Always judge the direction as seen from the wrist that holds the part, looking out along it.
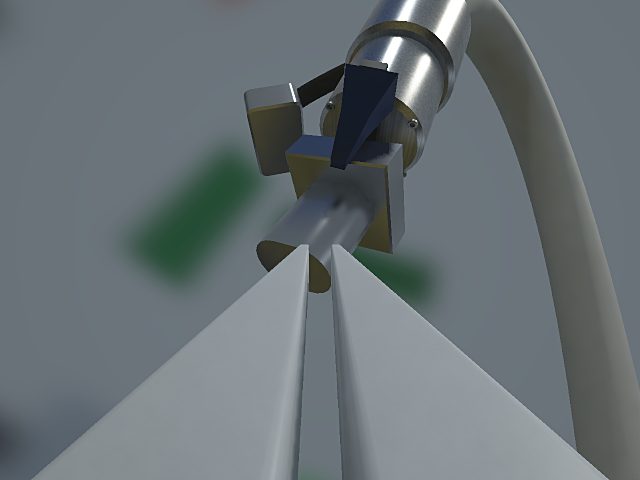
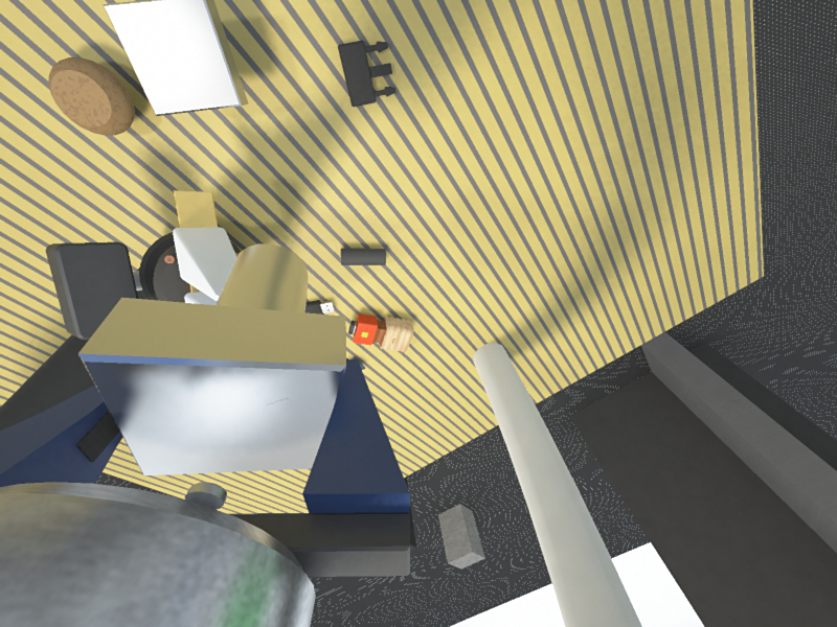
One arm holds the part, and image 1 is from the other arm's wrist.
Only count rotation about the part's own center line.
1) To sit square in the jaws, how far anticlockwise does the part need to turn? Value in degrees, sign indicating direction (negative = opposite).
14

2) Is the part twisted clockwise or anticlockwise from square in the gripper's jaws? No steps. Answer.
Clockwise
